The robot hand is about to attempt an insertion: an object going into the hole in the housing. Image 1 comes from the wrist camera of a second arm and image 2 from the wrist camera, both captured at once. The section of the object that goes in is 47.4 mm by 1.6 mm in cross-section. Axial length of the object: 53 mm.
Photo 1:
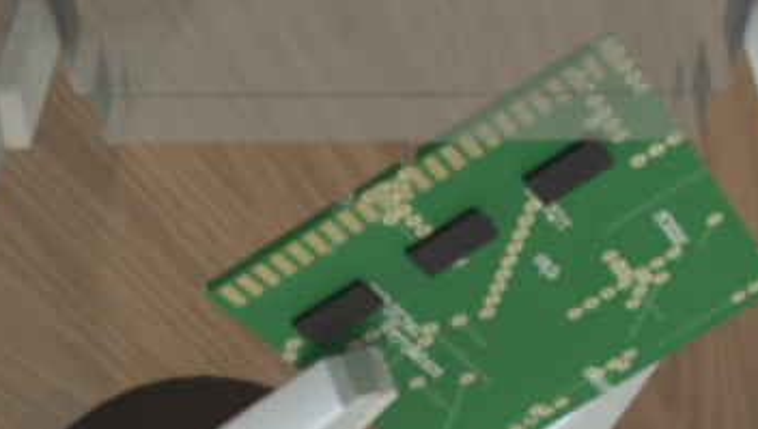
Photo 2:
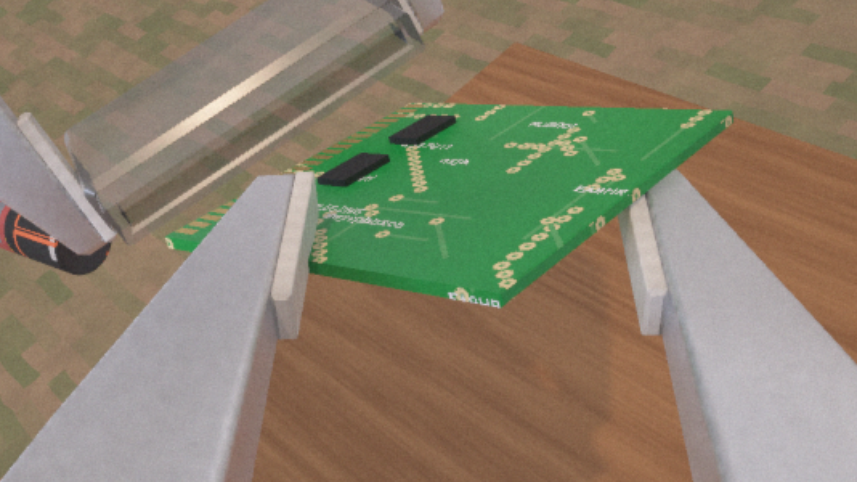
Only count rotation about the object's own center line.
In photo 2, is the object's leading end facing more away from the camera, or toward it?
away
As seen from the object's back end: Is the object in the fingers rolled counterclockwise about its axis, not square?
yes
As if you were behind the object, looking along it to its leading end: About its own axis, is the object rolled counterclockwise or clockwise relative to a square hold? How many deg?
counterclockwise, 17°
